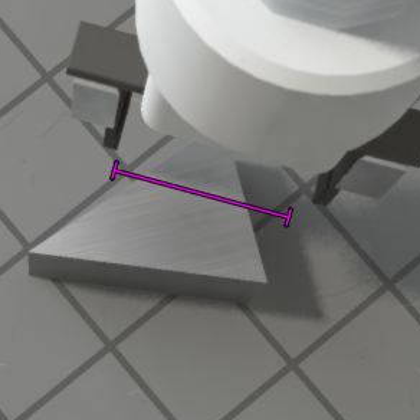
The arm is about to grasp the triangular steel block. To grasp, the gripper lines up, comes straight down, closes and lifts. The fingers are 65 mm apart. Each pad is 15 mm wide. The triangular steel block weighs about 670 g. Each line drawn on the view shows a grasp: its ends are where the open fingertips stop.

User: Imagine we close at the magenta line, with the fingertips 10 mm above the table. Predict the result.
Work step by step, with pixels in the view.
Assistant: Open fingertips: (114, 170) and (288, 217)
Way in: clear.
The fingers overlap it by 30 mm from their tips.
They meet a corner or a slope.
That's too steep for friction to hold.
Answer: It slips out of the fingers as they lift.
